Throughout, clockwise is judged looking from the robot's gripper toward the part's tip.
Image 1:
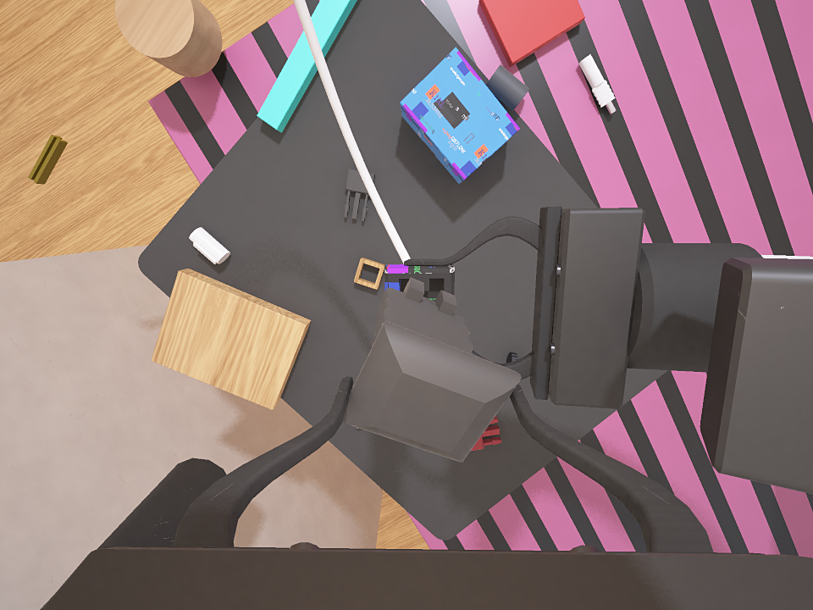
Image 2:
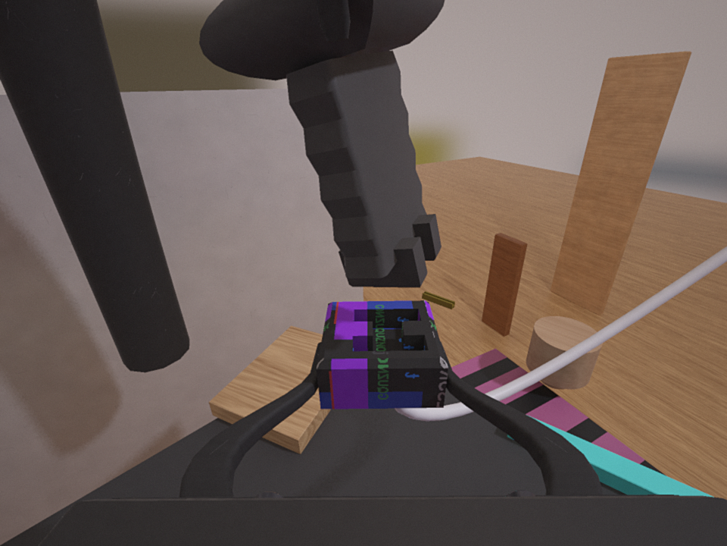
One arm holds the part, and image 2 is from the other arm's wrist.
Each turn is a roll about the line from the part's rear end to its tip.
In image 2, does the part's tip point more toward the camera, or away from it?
Away
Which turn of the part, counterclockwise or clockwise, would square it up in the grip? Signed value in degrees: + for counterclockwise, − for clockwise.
25
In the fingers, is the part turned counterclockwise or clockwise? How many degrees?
25° clockwise
